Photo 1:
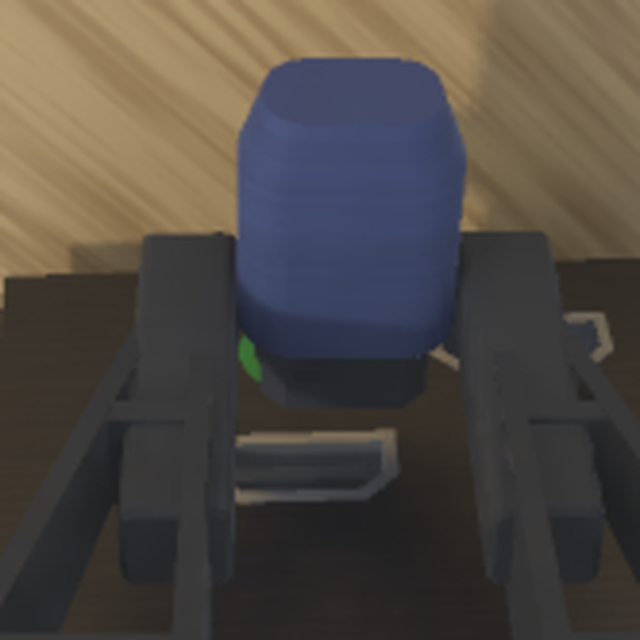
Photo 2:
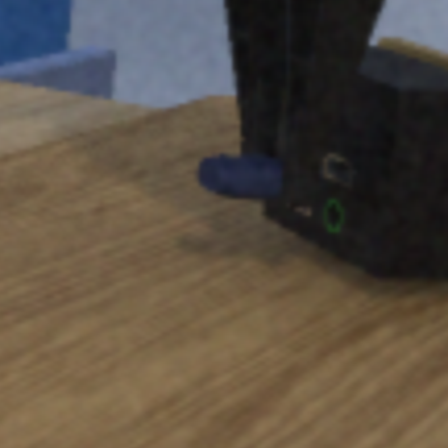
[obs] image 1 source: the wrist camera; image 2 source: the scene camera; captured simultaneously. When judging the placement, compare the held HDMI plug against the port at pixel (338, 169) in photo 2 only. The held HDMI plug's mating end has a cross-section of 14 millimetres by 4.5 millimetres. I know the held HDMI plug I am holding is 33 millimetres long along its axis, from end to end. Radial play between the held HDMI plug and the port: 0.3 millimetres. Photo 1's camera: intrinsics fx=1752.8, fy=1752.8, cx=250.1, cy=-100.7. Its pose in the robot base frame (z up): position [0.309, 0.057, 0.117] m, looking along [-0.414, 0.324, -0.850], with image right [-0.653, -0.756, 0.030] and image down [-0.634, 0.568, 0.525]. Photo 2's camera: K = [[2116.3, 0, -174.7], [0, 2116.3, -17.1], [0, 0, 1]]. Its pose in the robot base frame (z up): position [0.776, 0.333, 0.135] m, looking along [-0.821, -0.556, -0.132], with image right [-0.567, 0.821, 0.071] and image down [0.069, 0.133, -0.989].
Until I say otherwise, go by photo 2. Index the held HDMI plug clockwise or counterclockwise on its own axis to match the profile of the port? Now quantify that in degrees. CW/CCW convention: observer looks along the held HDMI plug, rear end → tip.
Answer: counterclockwise, 2°

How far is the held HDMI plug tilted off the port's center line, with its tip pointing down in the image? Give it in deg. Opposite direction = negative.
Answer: 2

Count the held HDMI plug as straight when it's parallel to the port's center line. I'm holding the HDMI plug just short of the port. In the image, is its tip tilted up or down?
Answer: Down

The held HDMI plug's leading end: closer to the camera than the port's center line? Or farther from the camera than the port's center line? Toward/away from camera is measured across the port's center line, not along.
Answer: farther

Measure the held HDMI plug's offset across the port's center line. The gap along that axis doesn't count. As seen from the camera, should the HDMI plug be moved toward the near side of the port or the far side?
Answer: near

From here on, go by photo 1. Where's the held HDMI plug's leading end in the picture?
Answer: [342, 389]

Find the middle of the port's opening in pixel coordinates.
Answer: [300, 466]

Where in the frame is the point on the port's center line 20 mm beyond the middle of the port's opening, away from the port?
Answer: [301, 293]

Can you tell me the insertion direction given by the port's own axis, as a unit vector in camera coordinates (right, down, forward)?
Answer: [0.01, 0.85, 0.53]

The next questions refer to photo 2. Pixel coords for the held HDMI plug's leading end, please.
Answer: [315, 180]

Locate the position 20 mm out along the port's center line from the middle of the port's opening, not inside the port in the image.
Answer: [273, 169]

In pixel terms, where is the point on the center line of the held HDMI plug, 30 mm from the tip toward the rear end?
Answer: [217, 176]

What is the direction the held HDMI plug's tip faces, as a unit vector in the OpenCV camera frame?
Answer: [0.96, 0.07, 0.27]

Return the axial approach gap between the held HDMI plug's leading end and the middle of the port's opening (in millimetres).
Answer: 4.7 mm

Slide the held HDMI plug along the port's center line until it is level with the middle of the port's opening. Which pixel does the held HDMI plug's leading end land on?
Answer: [330, 180]

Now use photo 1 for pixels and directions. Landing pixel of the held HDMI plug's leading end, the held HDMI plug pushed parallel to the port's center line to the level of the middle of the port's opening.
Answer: [341, 427]
